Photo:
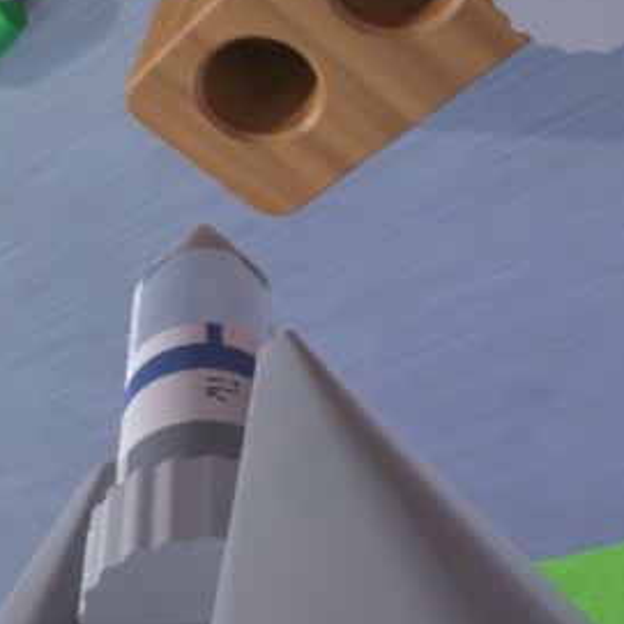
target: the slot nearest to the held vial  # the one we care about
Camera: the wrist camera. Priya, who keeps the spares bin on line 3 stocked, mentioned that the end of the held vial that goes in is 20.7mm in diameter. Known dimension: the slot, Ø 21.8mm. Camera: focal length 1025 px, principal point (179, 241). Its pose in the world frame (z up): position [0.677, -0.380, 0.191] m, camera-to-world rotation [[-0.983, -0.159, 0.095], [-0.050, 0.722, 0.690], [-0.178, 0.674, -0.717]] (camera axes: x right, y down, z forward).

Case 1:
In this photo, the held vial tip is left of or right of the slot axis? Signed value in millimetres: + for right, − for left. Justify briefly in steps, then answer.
Tip at (203, 238), slot at (259, 92)
Gap along the axis ≈ 37.5 mm
Pushed straight in, it lands at (236, 103)
Its miss has a component of 19.9 px left
Scale that way ≈ 5.38 px/mm
Offset = 19.9 / 5.38 = 3.7 mm
Answer: -3.7
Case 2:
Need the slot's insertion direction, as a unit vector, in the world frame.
[0.00, 0.00, -1.00]
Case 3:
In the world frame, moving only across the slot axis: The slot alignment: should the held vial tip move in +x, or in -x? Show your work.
Move right ≈ 3.7 mm, along [-1.00, 0.09, 0.00]
Move away from the camera ≈ -3.7 mm, along [0.09, 1.00, 0.00]
x: 3.7 × -1.0 + -3.7 × 0.09 = -4.0 mm
Answer: -x
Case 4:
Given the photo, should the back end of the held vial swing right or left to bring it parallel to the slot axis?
left
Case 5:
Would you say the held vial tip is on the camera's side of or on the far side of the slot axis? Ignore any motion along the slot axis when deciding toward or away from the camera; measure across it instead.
far side
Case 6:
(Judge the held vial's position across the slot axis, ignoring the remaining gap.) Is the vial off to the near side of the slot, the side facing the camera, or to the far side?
far
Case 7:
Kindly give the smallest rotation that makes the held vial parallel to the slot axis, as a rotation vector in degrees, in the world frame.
[-11, 9, 0]
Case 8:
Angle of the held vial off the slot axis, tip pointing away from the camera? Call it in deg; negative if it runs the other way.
11
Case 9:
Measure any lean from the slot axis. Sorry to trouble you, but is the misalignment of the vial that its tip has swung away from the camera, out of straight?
Yes
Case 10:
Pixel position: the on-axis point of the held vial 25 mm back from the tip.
(204, 334)
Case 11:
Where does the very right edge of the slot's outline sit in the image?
(316, 105)
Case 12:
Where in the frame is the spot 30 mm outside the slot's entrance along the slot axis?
(236, 196)
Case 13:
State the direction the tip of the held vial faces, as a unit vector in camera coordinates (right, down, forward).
[0.02, -0.54, 0.84]
